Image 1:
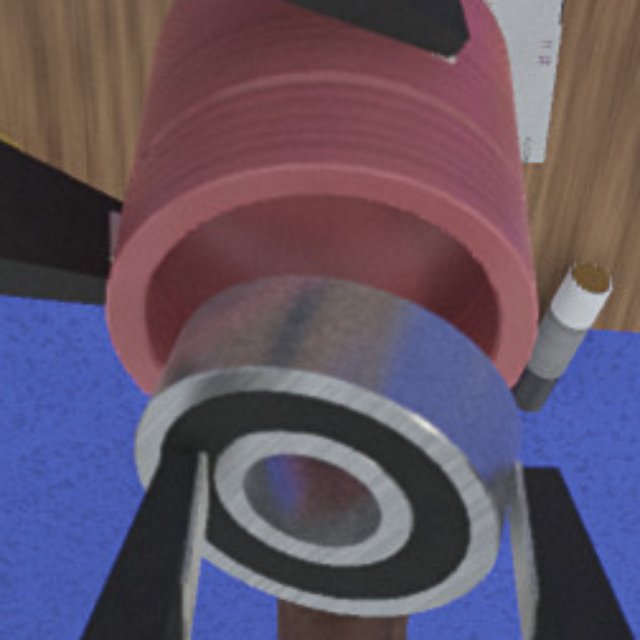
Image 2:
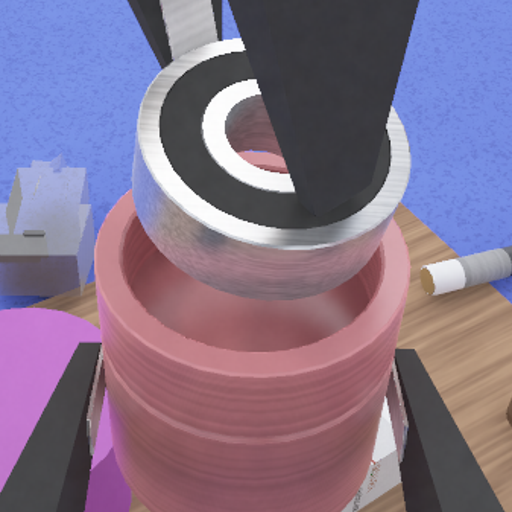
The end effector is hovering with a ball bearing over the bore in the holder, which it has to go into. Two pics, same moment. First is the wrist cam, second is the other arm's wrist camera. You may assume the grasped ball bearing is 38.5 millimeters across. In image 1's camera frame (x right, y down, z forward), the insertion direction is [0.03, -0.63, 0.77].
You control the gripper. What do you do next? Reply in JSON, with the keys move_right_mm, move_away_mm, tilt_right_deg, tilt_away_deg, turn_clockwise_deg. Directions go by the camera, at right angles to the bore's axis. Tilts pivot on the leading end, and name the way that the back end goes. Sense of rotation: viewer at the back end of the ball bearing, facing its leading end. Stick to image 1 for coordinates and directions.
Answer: {"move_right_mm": -2.8, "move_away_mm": -3.0, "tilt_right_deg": 14, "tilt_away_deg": 0, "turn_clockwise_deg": 0}
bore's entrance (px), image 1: (321, 328)
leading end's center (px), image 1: (343, 406)
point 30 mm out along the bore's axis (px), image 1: (311, 564)
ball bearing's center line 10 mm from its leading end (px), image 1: (318, 480)
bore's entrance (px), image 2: (251, 247)
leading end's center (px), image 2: (260, 187)
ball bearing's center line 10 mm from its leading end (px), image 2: (272, 144)
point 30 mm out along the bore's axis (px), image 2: (260, 81)
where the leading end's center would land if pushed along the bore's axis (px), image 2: (258, 229)
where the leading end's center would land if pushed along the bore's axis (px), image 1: (345, 347)
